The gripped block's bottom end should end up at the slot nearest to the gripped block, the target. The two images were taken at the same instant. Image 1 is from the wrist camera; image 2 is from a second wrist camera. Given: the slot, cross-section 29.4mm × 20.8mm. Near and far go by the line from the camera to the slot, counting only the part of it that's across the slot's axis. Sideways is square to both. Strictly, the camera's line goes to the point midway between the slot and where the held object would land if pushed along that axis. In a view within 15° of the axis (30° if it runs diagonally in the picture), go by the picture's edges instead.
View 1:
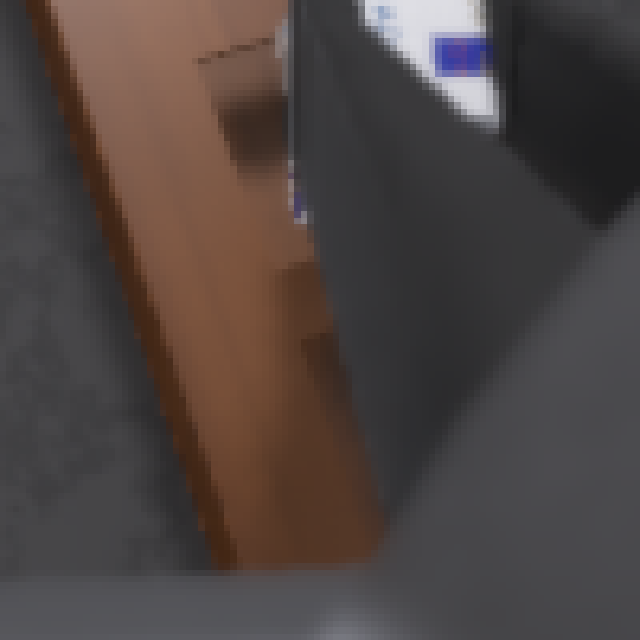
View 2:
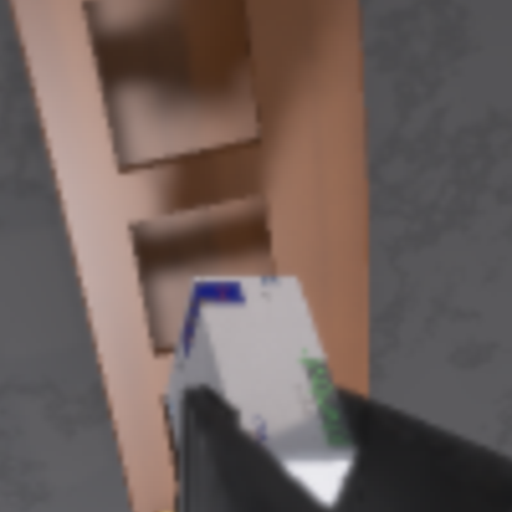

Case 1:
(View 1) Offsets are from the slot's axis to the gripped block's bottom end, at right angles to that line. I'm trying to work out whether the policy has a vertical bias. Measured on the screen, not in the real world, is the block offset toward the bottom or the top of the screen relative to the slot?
Bottom

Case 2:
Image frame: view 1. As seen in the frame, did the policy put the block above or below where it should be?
Below

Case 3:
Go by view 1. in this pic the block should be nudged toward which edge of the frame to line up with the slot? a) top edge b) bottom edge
a

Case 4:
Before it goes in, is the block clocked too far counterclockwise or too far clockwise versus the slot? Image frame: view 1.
clockwise

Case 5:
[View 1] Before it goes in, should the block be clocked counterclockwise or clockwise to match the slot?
counterclockwise
